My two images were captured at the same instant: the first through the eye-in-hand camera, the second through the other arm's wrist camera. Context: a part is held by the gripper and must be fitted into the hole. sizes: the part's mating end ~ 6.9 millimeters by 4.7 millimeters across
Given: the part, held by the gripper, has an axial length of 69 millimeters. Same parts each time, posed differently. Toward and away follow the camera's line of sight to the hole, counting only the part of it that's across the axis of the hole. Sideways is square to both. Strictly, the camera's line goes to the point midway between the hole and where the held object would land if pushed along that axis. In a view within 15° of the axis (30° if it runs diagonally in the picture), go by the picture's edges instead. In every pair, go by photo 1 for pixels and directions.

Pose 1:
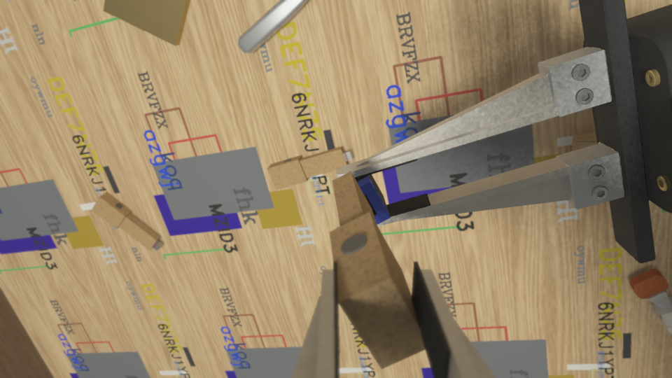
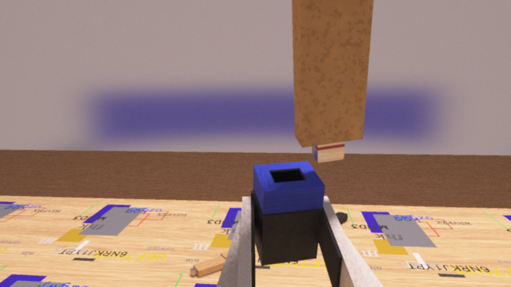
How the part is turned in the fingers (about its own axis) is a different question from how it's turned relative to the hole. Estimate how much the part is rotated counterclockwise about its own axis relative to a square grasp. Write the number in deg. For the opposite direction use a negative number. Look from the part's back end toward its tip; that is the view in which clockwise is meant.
28
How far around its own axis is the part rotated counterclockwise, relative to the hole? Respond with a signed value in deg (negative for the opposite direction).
-1
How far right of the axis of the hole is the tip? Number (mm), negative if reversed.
-3.3
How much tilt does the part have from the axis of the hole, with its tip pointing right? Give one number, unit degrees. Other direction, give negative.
-3
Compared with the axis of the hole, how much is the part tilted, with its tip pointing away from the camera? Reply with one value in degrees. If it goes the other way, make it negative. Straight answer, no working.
-5
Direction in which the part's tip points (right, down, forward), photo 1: [-0.07, -0.39, 0.92]
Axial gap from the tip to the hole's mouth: 4.6 mm

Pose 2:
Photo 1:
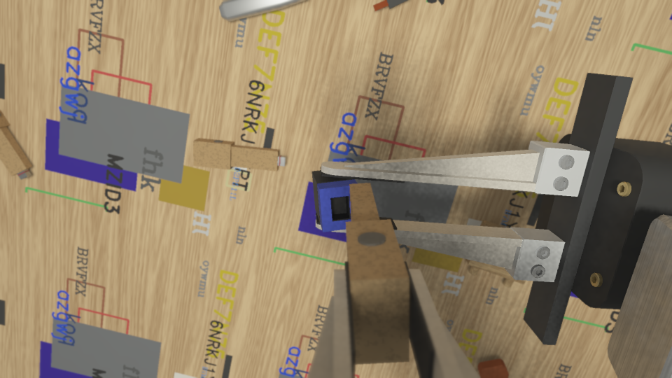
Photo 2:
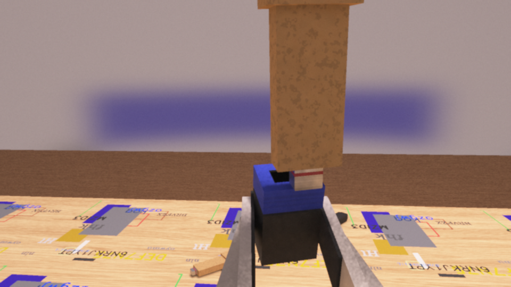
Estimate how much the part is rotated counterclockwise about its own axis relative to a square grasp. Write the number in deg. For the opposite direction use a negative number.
3
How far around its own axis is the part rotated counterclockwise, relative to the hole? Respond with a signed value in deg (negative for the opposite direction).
-1
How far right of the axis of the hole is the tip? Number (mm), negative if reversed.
7.1
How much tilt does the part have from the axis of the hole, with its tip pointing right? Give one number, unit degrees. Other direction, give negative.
8
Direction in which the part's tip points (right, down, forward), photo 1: [-0.01, -0.33, 0.95]
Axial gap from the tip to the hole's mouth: 0.5 mm

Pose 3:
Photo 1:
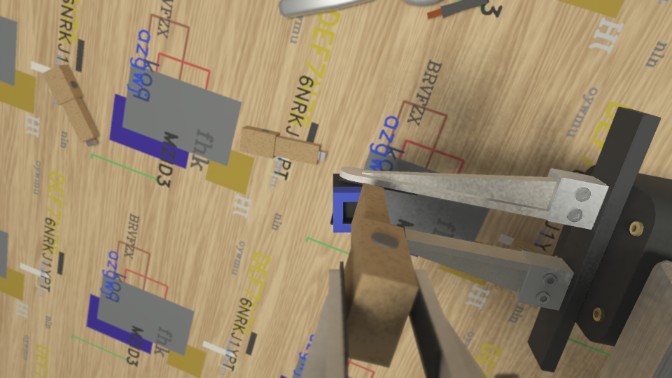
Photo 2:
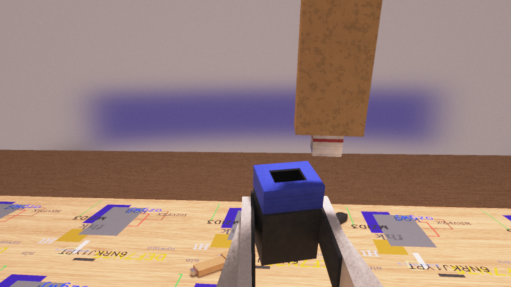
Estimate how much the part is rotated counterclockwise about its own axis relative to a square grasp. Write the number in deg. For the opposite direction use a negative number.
-14
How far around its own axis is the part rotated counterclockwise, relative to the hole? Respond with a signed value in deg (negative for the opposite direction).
-14
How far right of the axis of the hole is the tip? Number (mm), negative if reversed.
5.8
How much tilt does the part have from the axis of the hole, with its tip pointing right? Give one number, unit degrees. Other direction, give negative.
3
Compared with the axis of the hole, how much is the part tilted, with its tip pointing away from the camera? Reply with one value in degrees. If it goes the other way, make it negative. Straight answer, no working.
0
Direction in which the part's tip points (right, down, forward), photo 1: [0.04, -0.32, 0.95]
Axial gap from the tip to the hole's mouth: 8.2 mm

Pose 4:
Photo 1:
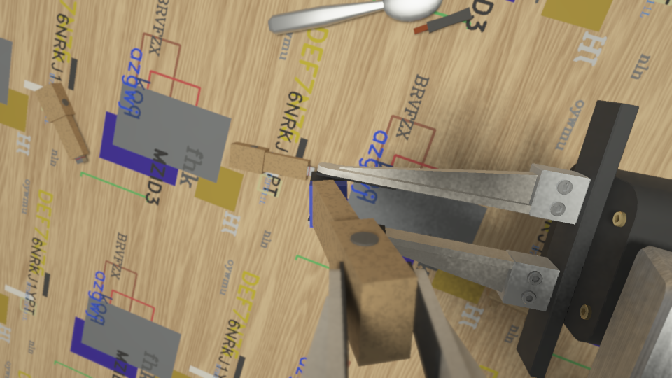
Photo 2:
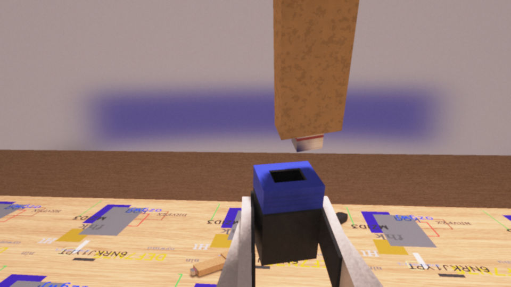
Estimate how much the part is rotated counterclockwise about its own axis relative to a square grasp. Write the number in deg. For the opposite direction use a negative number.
-1
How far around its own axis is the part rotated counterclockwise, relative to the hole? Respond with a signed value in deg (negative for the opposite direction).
0
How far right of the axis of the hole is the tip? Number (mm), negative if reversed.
-3.3
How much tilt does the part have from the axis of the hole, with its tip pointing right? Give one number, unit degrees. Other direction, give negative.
-13
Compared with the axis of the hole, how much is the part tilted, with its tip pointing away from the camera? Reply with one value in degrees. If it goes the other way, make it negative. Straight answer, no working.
-6
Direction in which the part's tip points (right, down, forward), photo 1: [-0.23, -0.35, 0.91]
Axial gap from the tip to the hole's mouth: 6.8 mm

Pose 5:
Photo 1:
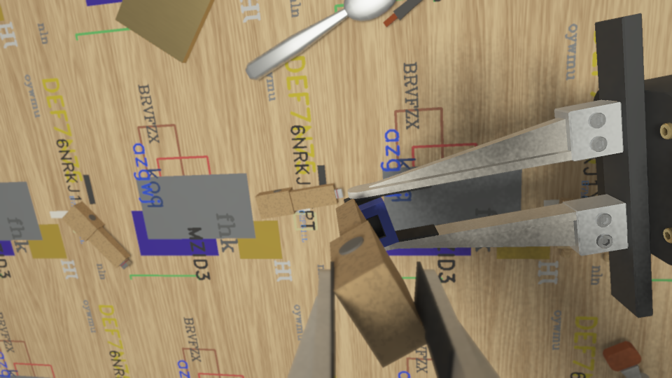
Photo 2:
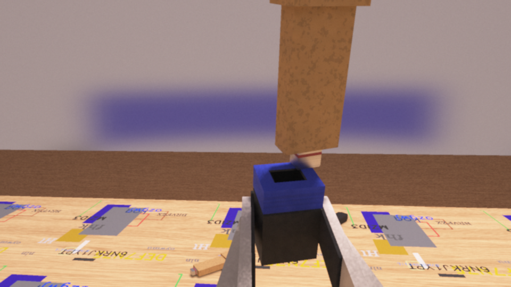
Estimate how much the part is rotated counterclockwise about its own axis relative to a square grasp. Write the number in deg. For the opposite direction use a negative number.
31
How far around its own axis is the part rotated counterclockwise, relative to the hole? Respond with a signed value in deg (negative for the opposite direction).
9
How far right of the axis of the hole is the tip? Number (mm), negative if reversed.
-4.8
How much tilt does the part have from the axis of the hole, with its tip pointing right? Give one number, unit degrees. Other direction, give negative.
0
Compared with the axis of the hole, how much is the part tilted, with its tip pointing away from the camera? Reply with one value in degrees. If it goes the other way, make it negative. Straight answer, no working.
0
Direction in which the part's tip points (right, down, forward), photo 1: [-0.04, -0.22, 0.98]
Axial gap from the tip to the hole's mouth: 0.2 mm
